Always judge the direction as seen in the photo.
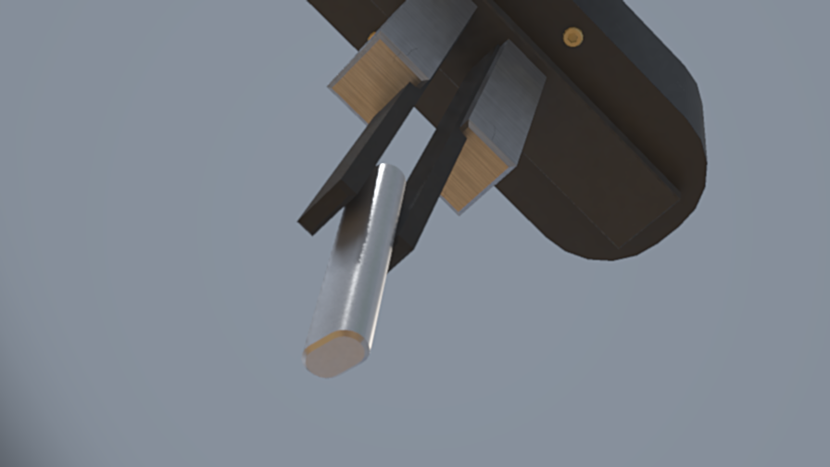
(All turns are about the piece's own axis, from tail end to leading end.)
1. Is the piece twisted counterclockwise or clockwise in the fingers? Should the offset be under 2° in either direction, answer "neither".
Clockwise

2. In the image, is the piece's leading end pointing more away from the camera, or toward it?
Toward
